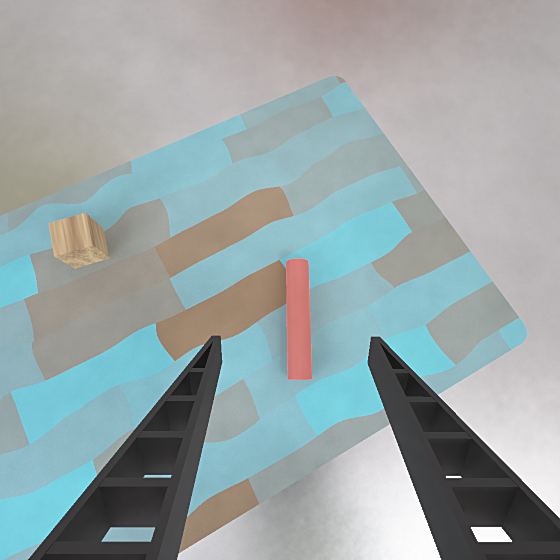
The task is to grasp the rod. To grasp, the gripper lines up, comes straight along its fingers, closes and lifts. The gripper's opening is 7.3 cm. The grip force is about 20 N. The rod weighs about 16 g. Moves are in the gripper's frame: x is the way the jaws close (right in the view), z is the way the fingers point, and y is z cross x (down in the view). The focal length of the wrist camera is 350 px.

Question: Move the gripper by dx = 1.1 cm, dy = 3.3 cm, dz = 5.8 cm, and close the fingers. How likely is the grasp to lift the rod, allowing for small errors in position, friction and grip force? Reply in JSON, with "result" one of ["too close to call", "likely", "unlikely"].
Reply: {"result": "likely"}

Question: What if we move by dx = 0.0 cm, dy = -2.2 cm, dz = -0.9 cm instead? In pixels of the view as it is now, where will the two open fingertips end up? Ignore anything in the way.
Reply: [215, 320] and [379, 321]

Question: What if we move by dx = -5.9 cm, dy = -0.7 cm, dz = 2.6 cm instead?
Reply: [120, 311] and [253, 312]

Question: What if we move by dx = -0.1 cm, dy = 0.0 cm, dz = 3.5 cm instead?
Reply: [228, 314] and [352, 315]

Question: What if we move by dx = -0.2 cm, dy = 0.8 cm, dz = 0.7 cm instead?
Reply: [220, 354] and [360, 355]

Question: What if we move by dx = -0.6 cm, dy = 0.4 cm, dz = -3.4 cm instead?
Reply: [195, 406] and [373, 407]

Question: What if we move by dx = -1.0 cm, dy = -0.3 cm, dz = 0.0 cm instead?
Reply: [201, 343] and [350, 344]

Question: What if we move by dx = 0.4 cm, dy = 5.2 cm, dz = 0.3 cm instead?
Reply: [234, 424] and [363, 424]

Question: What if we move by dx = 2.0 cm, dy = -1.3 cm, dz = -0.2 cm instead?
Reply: [261, 328] and [415, 329]
